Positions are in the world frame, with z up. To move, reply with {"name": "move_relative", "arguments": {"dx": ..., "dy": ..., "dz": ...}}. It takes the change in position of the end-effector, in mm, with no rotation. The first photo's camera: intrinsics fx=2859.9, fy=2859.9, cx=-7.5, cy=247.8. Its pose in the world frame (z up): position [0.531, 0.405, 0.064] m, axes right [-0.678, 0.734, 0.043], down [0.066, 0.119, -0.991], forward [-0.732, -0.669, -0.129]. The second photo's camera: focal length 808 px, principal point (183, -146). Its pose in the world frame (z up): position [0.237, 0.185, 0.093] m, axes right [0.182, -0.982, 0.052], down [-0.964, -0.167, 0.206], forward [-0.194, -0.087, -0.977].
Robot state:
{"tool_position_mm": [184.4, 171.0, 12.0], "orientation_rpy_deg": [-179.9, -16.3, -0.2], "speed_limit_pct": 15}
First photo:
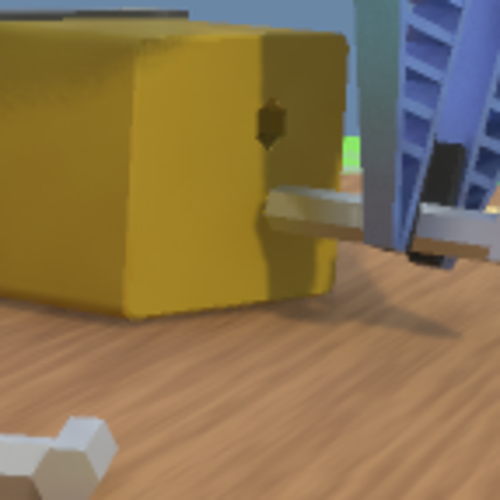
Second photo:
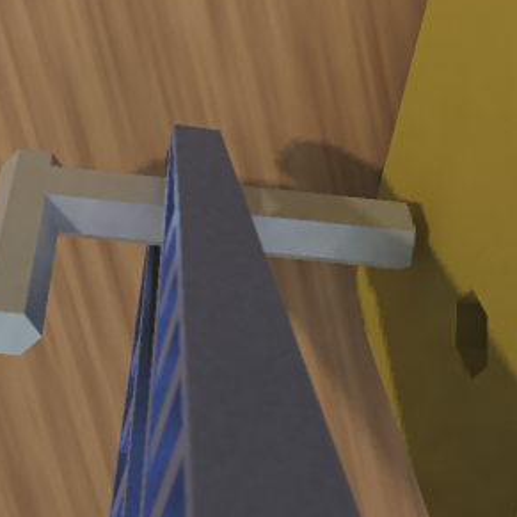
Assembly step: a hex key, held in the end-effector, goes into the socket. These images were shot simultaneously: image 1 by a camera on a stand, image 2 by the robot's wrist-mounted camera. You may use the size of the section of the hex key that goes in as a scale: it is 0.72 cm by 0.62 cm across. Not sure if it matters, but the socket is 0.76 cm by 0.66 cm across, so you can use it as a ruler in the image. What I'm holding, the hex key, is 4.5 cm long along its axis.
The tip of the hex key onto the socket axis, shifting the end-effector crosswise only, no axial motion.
{"name": "move_relative", "arguments": {"dx": -0.6, "dy": 0.0, "dz": 12.4}}
